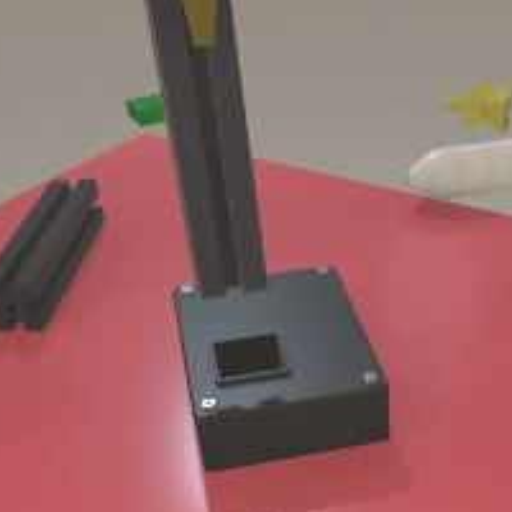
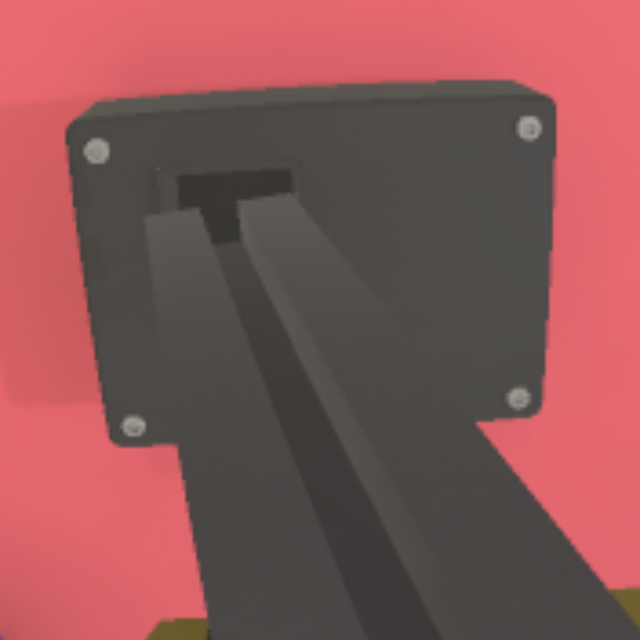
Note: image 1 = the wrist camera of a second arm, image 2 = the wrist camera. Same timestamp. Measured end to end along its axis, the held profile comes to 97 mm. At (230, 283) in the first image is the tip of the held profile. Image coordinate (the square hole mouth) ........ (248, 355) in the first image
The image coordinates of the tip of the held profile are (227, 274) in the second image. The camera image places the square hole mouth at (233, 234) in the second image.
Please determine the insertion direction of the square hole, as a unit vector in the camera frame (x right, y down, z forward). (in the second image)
[-0.11, -0.36, 0.93]

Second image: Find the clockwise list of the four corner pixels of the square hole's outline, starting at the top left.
(163, 176), (294, 168), (300, 291), (175, 299)

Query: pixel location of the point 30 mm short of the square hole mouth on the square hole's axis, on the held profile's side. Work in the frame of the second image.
(227, 299)

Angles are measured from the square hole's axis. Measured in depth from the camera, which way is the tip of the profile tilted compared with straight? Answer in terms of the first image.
Toward the camera

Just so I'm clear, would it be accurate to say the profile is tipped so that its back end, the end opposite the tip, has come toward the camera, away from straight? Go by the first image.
No

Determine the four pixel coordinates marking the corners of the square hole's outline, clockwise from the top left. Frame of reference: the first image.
(212, 342), (275, 333), (286, 368), (220, 379)

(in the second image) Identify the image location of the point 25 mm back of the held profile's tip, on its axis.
(256, 347)

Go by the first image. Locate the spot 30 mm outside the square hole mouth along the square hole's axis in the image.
(237, 273)

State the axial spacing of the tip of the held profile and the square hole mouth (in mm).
26.9

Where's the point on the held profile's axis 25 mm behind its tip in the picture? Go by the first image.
(217, 201)

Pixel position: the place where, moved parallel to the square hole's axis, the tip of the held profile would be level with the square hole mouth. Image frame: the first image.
(241, 356)

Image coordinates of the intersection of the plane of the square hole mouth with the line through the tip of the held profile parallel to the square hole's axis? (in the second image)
(232, 220)

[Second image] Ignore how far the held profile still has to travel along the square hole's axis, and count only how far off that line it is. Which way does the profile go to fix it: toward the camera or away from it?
Away from the camera, 2.5 mm.
